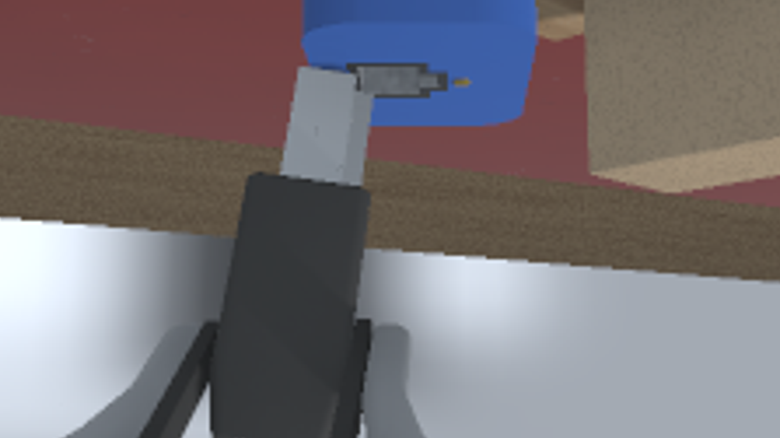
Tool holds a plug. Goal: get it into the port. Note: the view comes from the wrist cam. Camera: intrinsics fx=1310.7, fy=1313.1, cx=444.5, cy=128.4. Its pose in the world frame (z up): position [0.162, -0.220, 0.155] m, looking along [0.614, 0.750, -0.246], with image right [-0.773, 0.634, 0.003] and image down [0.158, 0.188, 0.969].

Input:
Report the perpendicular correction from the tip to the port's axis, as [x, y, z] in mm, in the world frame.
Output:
[-5.1, 5.5, 0.0]
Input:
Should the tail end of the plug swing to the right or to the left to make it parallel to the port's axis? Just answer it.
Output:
right
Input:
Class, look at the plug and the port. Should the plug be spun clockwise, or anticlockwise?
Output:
anticlockwise
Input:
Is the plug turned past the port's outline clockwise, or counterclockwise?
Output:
clockwise
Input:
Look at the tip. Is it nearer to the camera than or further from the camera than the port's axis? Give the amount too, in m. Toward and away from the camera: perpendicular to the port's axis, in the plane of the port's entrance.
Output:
0.0005 m nearer
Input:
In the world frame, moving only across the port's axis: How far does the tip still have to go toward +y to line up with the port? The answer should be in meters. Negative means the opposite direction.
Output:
0.0055
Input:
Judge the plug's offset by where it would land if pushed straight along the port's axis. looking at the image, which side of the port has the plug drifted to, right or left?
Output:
left
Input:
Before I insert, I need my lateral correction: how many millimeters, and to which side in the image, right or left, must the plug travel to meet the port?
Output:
7.5 mm, right
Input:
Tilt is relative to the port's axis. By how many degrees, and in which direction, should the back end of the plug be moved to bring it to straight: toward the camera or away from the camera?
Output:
16.7°, away from the camera
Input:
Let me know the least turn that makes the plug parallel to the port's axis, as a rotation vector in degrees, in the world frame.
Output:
[-17, 7, 0]
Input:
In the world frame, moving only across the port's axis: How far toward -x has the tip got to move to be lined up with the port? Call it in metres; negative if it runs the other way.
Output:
0.0051
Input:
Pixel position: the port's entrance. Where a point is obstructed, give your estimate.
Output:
[389, 81]
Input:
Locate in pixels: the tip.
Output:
[325, 95]
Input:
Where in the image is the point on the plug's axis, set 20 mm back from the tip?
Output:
[300, 250]
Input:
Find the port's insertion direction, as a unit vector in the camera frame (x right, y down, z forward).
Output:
[0.00, -0.97, 0.25]
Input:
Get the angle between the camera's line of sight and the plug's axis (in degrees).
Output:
58.1
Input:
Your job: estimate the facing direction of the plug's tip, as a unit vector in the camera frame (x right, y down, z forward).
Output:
[0.09, -0.85, 0.52]
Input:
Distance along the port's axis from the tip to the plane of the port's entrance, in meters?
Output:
0.0021 m
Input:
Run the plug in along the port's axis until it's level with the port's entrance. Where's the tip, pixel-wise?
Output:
[325, 78]
